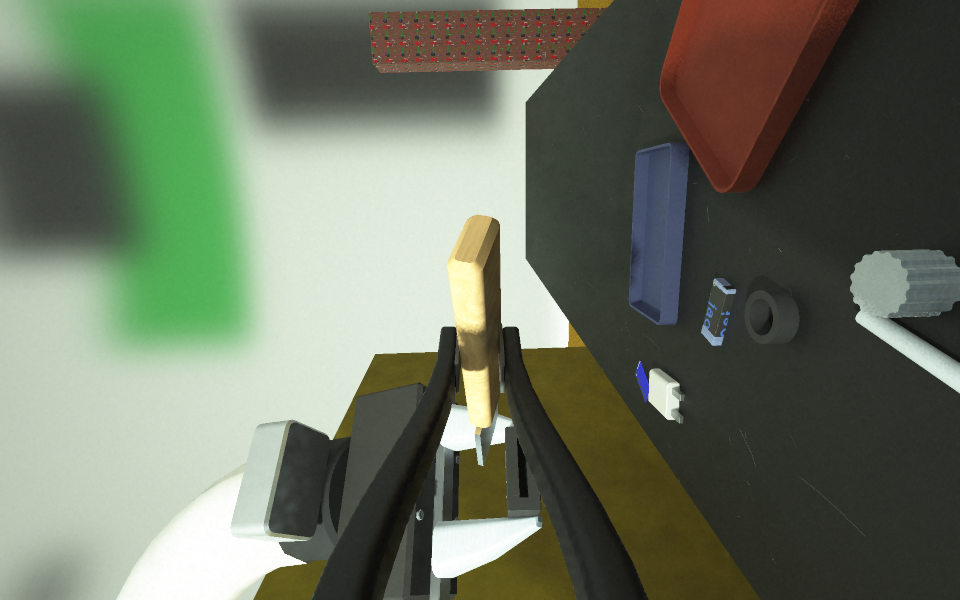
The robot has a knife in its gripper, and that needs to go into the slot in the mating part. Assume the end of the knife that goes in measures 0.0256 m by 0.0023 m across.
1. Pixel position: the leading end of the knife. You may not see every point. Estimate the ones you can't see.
[489, 444]

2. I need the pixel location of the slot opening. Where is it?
[522, 466]

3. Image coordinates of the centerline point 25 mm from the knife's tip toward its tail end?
[487, 421]

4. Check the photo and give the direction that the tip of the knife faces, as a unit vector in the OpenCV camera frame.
[0.04, 0.64, 0.77]

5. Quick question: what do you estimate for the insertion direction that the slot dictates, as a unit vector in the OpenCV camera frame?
[0.05, 0.53, 0.85]

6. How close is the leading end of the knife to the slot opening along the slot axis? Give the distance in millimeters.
Can't tell exactly from nearly end-on: probably 0 to 21 mm. A side view would help.

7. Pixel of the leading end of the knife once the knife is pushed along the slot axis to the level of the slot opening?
[489, 451]

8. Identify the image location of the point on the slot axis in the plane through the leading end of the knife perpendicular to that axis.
[523, 461]

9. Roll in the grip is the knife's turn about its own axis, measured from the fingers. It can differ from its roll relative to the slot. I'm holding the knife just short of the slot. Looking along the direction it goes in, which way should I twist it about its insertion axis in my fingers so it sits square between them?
Counterclockwise

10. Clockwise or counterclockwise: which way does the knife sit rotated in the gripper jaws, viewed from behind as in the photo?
Clockwise

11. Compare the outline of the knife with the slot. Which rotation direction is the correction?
Counterclockwise

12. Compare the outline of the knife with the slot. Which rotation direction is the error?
Clockwise

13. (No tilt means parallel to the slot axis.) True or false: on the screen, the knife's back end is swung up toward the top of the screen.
True

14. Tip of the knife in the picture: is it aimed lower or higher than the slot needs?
lower

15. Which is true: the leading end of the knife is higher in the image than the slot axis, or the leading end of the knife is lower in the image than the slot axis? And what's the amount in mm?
higher, 7 mm

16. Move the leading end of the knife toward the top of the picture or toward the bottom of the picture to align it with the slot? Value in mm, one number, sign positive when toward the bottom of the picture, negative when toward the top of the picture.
+7
